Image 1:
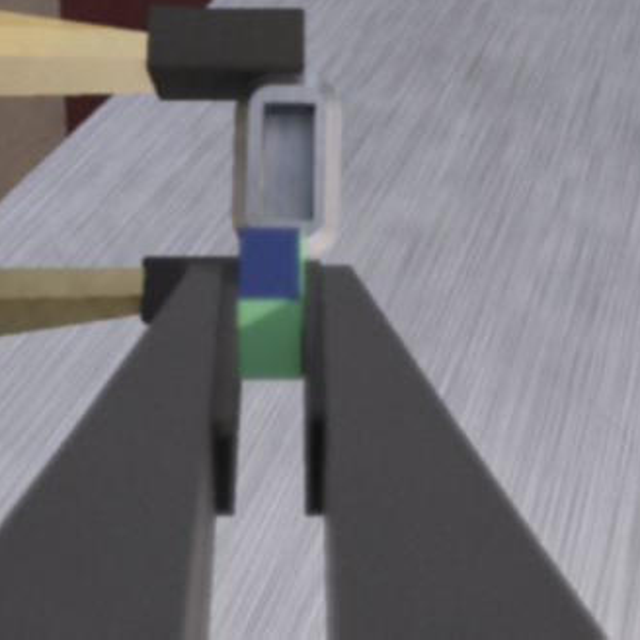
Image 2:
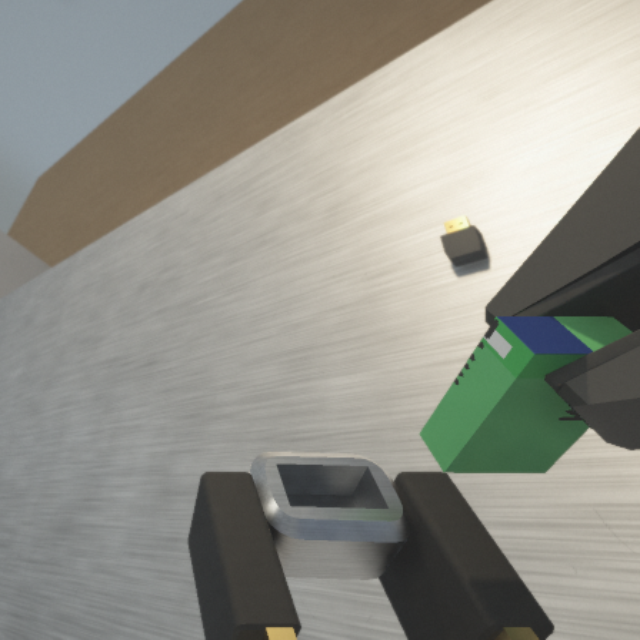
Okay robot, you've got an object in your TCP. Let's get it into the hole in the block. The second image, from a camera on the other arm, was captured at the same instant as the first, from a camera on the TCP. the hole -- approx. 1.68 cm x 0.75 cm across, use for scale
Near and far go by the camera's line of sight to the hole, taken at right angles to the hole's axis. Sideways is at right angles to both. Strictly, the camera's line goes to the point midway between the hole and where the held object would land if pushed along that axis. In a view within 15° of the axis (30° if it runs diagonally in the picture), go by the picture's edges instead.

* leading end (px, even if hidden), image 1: (280, 308)
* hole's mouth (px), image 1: (288, 160)
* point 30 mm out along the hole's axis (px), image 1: (286, 123)
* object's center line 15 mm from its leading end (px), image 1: (275, 305)
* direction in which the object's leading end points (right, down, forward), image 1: [0.03, 0.18, 0.98]
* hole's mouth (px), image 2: (330, 485)
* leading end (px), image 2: (479, 453)
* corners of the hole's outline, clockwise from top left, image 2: (275, 463), (367, 466), (389, 509), (290, 506)
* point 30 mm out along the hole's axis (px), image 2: (386, 371)
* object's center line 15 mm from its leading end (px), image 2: (526, 395)
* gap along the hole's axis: 12 mm
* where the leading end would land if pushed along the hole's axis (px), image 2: (450, 491)
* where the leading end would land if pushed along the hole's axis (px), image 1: (281, 309)

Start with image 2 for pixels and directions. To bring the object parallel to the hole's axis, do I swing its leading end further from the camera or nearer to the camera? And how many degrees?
1 degree nearer

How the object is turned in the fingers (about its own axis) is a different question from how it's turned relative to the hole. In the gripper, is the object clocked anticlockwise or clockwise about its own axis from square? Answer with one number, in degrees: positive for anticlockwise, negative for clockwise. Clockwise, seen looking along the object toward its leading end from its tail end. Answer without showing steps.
0

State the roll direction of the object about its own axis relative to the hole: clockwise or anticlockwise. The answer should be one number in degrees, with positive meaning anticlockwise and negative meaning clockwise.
1

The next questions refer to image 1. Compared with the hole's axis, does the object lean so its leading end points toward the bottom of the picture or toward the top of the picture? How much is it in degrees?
0 degrees

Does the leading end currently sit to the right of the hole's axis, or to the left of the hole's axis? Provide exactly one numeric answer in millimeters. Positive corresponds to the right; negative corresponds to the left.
-1

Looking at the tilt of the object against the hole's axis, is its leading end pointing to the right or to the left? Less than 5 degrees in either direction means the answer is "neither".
neither
